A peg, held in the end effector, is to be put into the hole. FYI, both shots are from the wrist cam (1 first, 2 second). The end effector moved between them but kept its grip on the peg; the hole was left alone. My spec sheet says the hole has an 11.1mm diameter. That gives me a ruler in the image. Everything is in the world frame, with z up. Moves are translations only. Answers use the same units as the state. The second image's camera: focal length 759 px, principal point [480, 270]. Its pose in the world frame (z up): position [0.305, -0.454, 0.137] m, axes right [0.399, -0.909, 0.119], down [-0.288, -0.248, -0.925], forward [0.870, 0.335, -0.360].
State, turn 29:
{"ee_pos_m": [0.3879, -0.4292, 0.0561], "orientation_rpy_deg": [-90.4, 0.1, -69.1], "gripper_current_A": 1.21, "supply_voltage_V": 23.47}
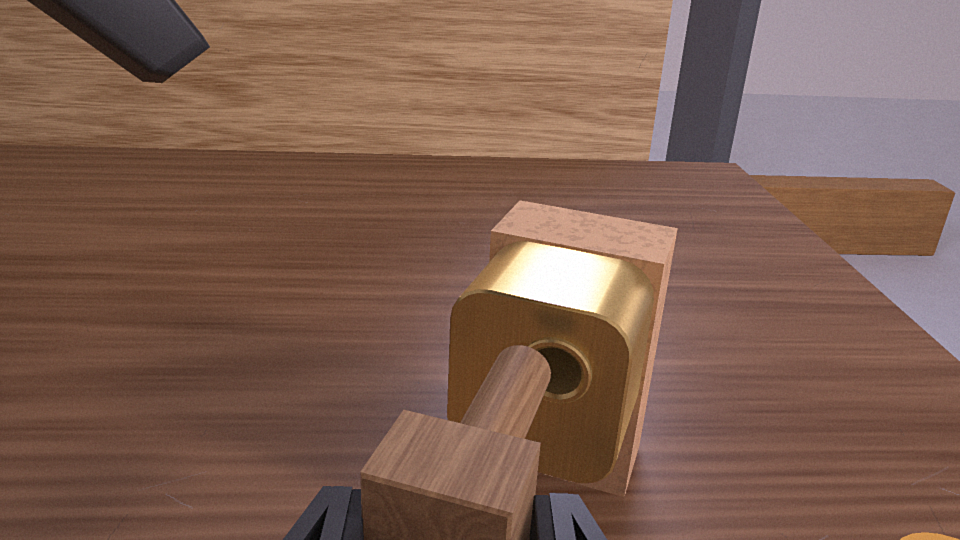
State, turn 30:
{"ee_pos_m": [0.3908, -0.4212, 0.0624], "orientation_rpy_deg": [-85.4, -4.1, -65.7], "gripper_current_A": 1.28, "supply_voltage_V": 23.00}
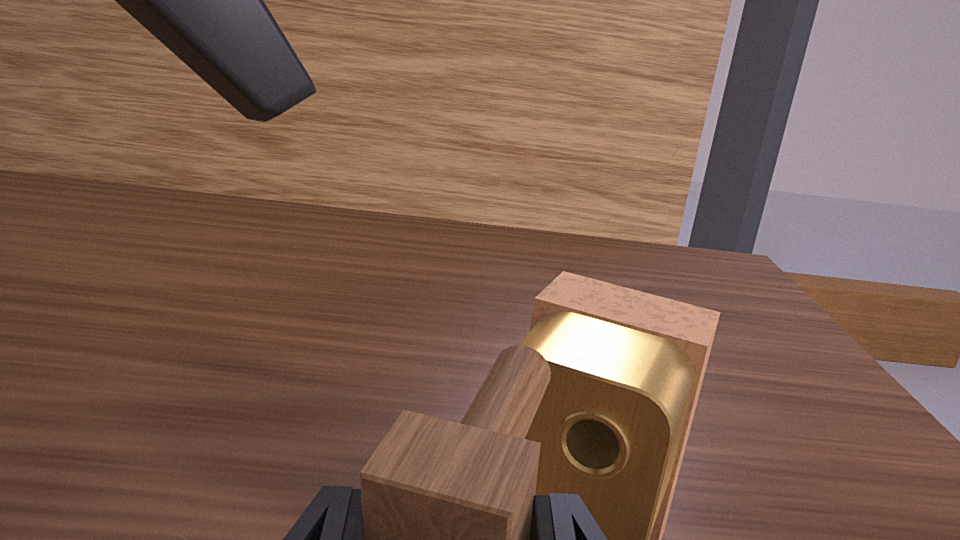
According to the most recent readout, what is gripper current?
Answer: 1.28 A

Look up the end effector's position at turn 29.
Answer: [0.3879, -0.4292, 0.0561]
